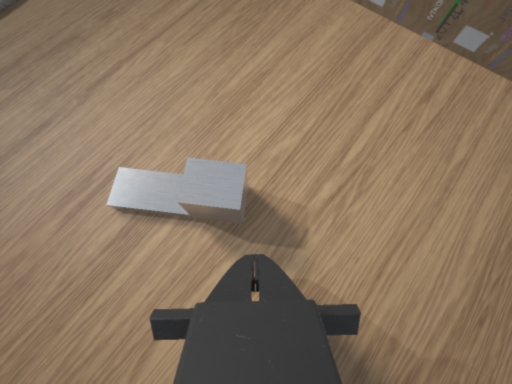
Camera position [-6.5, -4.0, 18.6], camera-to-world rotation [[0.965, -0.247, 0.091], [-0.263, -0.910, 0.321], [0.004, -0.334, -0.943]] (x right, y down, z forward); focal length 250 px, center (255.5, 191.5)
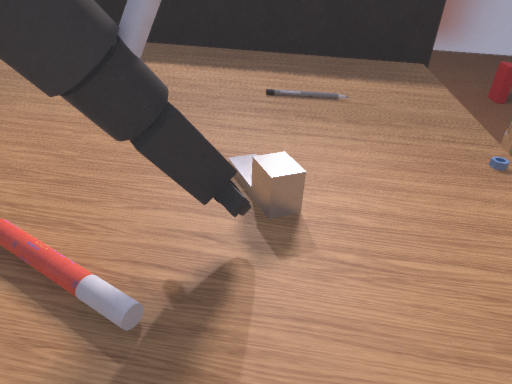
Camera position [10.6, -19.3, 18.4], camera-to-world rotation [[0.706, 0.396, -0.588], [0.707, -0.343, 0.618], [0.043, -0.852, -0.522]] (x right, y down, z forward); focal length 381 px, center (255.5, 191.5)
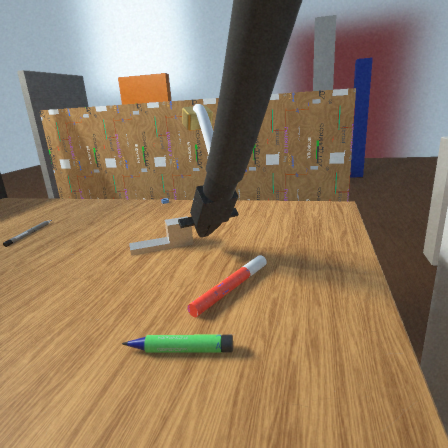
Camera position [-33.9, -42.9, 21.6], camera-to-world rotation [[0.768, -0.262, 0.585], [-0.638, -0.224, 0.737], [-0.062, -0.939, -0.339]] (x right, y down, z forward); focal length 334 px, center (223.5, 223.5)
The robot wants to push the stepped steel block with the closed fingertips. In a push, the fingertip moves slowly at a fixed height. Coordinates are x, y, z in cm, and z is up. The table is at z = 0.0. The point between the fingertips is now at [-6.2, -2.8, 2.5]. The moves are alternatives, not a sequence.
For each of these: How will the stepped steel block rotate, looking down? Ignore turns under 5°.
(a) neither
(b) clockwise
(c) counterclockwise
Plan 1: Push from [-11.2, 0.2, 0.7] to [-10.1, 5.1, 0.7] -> b
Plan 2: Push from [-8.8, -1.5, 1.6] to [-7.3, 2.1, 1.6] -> c
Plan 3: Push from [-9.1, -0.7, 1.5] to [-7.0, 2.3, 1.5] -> c
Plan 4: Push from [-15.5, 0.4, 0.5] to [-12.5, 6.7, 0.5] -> b
